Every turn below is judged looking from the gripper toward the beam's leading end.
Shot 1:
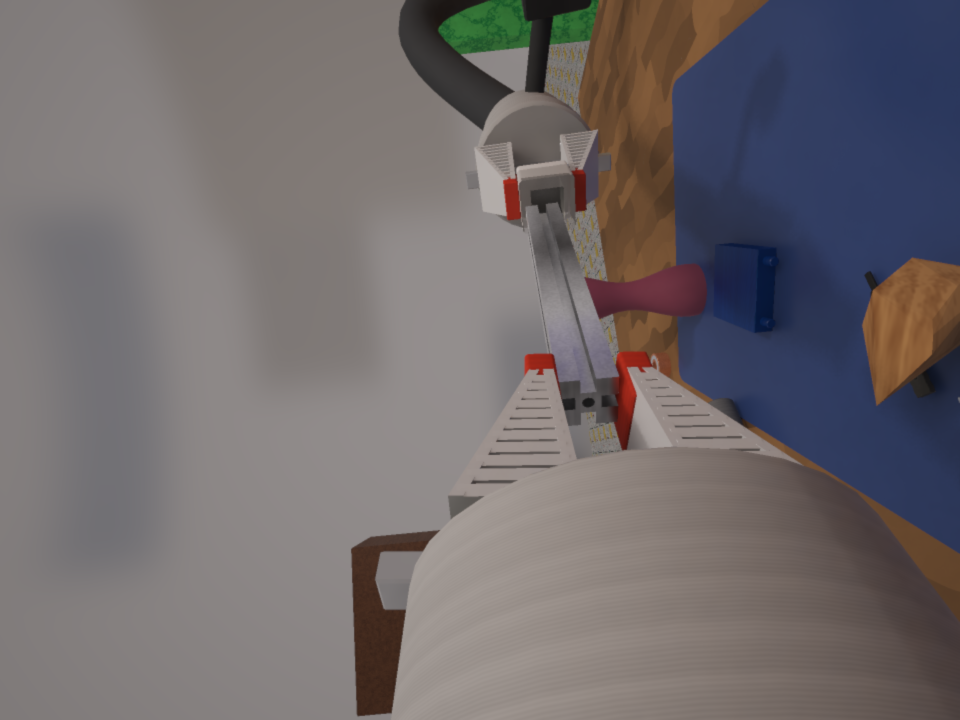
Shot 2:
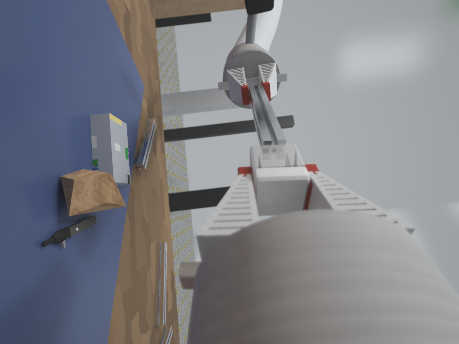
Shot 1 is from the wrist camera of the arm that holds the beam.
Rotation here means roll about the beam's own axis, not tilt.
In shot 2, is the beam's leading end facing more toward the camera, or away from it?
Toward

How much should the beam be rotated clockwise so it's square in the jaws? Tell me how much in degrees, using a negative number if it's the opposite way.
5.2

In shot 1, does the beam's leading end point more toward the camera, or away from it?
Away

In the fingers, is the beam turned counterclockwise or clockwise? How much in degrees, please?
5.2° counterclockwise
